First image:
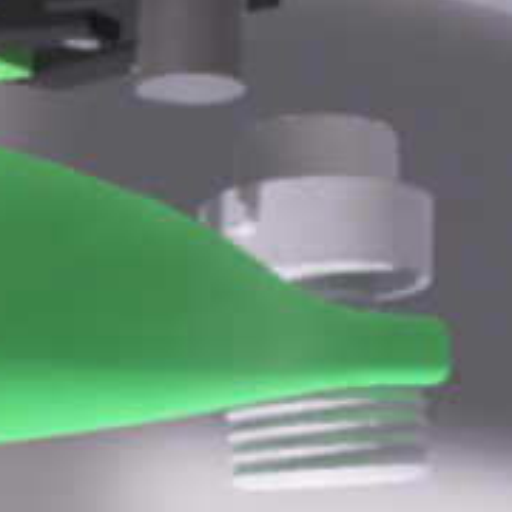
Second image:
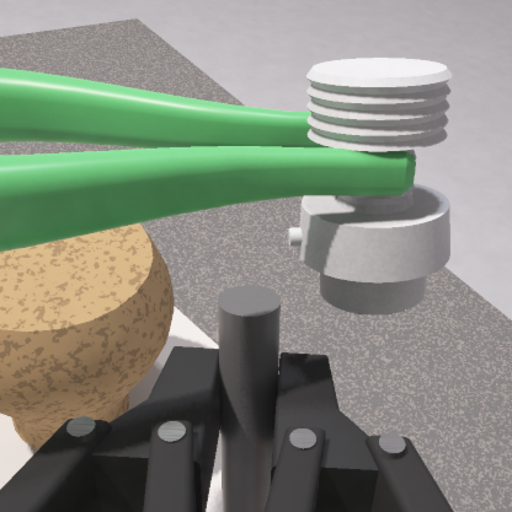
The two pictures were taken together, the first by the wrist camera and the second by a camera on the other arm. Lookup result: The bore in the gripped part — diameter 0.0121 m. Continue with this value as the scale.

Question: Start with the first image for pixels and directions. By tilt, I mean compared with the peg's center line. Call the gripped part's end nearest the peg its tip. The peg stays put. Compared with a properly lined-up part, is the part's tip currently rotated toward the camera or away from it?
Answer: The tip is rotated 5° away from the camera.

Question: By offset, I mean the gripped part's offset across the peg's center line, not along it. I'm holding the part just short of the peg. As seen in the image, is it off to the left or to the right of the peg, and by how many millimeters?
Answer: To the right, 14.3 mm

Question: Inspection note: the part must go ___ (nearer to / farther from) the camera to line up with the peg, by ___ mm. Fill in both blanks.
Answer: Nearer to, 18.9 mm

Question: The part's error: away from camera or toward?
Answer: Away from the camera.
